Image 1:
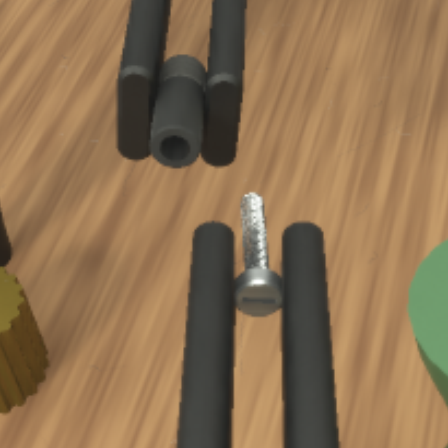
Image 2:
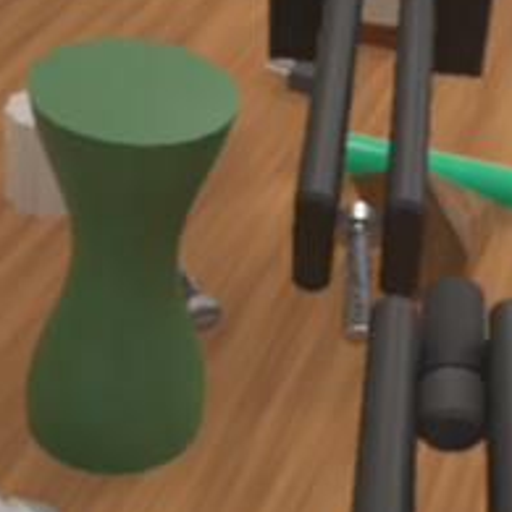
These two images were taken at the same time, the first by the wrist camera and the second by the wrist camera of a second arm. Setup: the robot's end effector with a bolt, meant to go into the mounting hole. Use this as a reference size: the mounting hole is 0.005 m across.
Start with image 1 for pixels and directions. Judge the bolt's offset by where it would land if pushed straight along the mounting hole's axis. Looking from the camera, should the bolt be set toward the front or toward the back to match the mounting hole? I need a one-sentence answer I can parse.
It should be set toward the front.

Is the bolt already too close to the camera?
No
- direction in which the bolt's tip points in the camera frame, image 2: [0.03, 0.70, -0.71]
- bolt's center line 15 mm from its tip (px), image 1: (256, 259)
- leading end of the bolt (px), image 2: (356, 337)
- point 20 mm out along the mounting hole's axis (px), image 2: (454, 200)
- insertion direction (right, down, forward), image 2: [-0.02, 0.69, -0.72]
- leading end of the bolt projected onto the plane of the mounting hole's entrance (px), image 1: (252, 198)
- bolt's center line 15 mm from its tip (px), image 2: (357, 263)
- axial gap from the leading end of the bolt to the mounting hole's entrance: 0.8 mm

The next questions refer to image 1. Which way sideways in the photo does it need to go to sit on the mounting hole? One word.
left
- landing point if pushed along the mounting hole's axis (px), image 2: (355, 341)
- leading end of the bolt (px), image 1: (252, 201)
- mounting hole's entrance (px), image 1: (174, 148)

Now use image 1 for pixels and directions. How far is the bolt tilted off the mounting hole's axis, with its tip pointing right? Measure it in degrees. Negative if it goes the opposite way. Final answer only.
-3

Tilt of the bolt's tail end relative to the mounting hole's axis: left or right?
right
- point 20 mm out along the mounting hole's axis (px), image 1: (166, 225)
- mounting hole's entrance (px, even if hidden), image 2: (453, 296)

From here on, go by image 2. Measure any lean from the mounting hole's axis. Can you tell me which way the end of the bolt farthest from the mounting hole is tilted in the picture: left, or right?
Left

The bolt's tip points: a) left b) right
b
